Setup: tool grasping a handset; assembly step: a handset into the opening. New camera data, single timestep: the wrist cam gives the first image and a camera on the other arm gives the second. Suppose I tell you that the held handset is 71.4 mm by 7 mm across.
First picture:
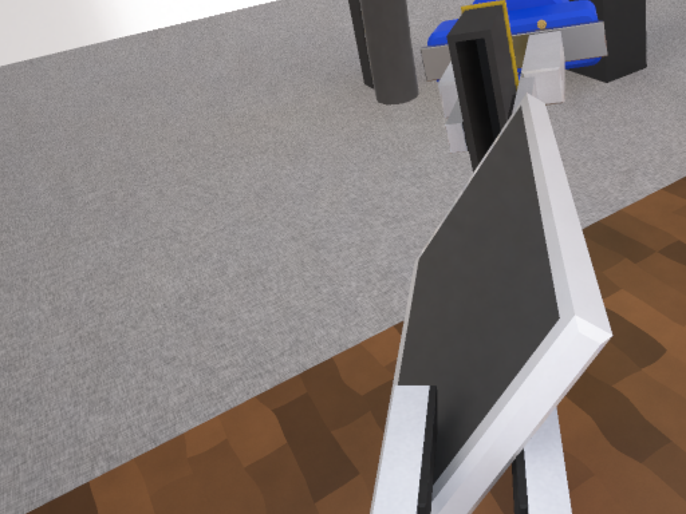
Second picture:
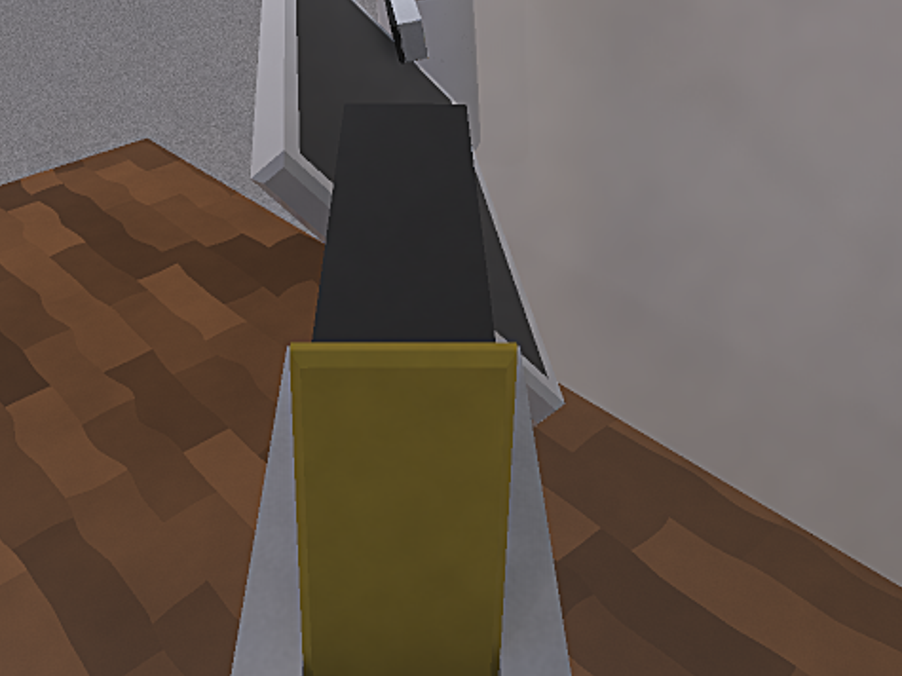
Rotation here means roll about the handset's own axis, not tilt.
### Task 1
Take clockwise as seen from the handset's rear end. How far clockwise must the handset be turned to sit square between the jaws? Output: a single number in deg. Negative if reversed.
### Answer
-31

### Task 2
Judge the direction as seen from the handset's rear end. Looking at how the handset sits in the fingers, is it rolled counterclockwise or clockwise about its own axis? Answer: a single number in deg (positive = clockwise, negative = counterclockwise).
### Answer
31

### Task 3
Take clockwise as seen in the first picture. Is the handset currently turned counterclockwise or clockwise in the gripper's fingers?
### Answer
Clockwise

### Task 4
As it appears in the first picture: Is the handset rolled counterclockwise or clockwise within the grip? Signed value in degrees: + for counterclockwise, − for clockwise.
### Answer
-31
